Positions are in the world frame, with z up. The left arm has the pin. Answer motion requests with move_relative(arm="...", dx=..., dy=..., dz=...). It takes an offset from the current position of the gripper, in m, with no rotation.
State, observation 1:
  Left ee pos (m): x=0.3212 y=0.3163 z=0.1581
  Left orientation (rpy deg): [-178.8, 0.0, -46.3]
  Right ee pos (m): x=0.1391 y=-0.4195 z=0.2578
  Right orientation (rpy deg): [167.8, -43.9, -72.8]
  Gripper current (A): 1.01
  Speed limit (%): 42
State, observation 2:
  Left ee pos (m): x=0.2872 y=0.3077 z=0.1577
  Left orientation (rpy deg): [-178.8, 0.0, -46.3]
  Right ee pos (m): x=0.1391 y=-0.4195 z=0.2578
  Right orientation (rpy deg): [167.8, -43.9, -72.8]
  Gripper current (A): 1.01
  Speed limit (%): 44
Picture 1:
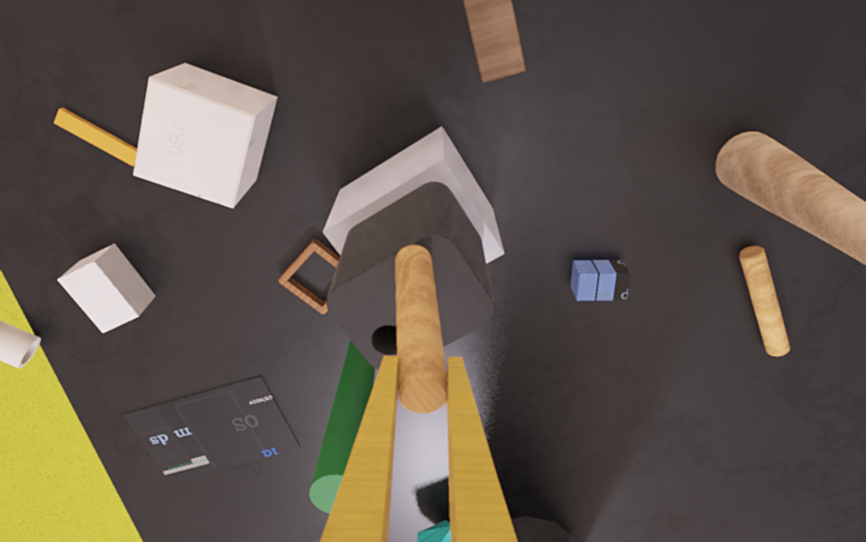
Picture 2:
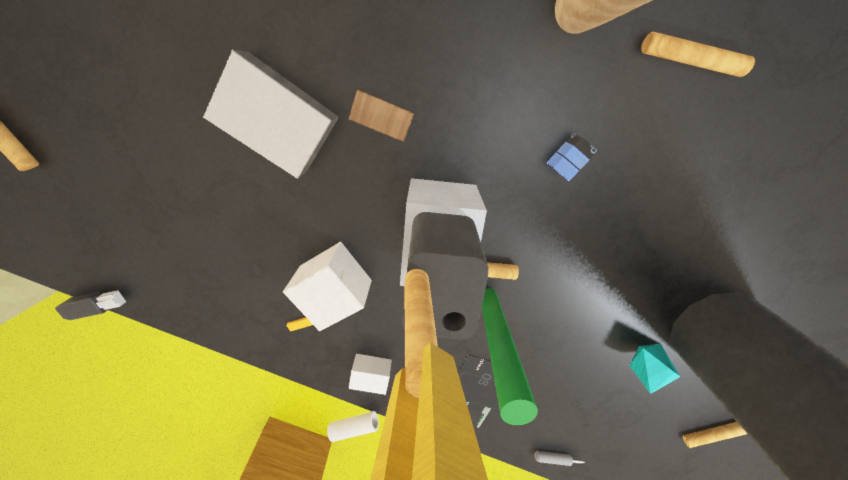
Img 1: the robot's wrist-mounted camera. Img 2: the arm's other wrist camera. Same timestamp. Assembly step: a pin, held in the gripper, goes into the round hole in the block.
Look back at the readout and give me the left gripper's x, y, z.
x=0.2872 y=0.3077 z=0.1577
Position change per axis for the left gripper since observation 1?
x=-0.0340 y=-0.0086 z=-0.0004
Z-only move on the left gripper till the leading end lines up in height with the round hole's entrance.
move_relative(arm="left", dx=0.0000, dy=0.0000, dz=-0.0005)
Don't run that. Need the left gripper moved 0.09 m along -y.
move_relative(arm="left", dx=0.0000, dy=-0.0900, dz=0.0000)
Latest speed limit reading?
44%
